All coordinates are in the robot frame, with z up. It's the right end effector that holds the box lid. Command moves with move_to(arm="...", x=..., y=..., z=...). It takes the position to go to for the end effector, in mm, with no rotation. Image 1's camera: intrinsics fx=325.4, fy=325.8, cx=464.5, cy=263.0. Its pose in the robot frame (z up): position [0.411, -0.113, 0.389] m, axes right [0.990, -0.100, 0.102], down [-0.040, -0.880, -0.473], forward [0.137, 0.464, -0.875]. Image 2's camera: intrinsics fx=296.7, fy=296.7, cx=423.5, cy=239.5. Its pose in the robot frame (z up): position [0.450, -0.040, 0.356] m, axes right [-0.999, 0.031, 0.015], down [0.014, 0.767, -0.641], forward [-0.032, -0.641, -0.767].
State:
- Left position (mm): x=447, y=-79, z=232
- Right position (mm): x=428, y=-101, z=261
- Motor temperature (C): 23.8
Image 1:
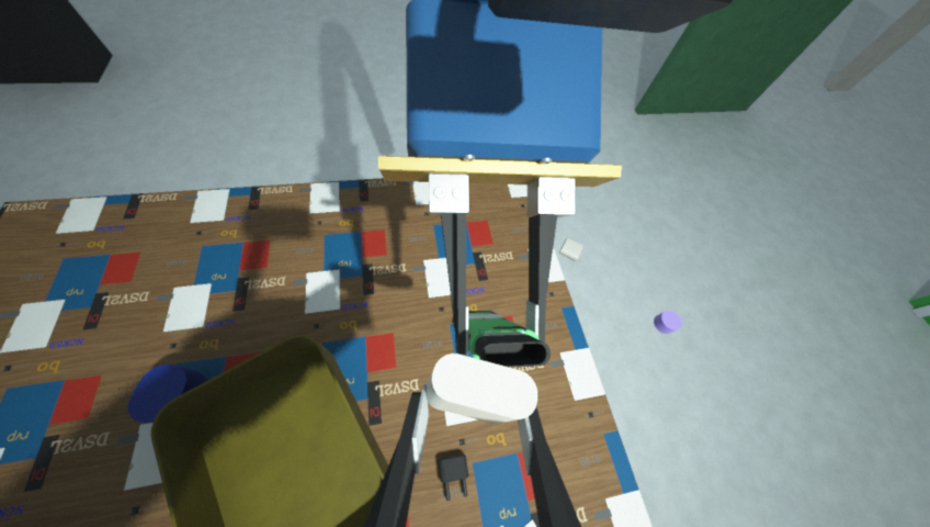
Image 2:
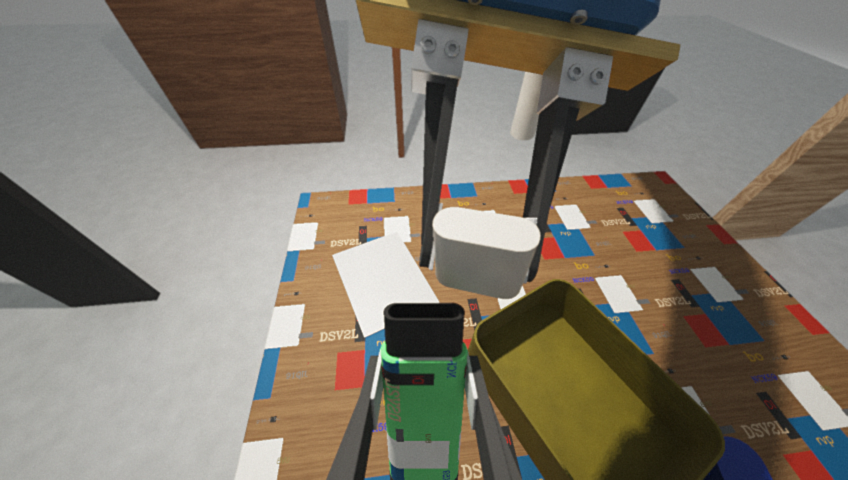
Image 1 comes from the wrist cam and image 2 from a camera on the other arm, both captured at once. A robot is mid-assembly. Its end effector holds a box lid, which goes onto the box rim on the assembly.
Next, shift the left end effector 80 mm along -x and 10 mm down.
move_to(arm="left", x=367, y=-79, z=222)
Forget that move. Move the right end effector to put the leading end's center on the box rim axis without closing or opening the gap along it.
move_to(arm="right", x=449, y=-90, z=267)
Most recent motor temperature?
23.8 C
